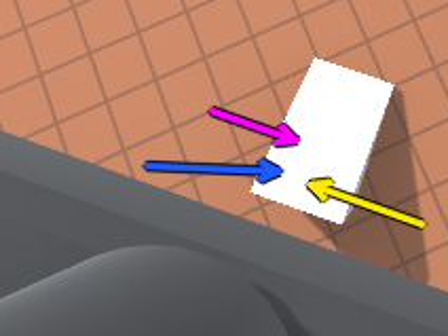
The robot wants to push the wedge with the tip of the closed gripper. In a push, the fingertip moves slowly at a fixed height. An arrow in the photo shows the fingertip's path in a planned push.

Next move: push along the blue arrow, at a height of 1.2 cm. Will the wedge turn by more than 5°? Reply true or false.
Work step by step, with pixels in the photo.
The push goes from (147, 166) to (278, 171).
In the photo, it goes mostly right.
The center of mass is at (323, 150).
The push's line passes below the center of mass.
Pushing right, below the center of mass, turns it counterclockwise.
Answer: true
